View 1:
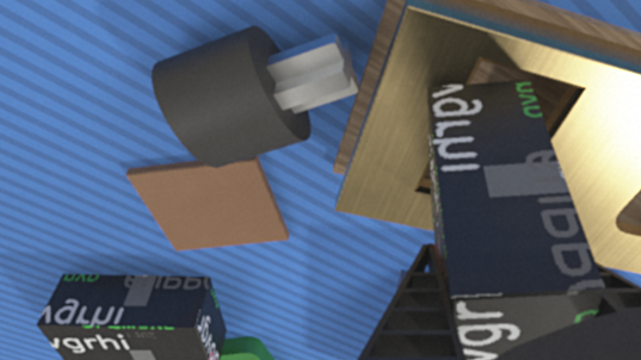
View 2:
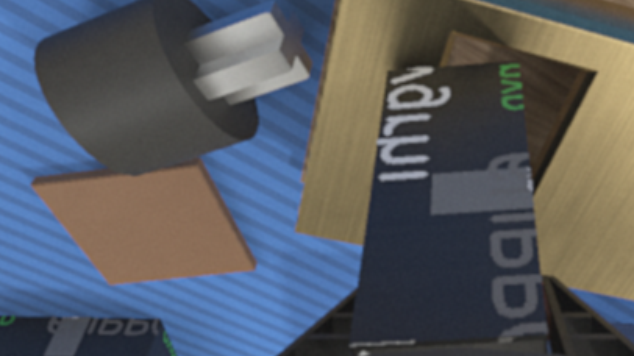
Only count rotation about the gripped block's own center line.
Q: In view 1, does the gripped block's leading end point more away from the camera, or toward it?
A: Away

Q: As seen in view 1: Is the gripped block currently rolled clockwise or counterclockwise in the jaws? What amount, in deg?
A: 5° counterclockwise

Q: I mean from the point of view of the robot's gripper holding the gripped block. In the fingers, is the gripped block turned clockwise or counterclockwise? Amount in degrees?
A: 5° counterclockwise

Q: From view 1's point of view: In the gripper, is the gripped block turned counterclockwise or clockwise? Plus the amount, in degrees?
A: 5° counterclockwise
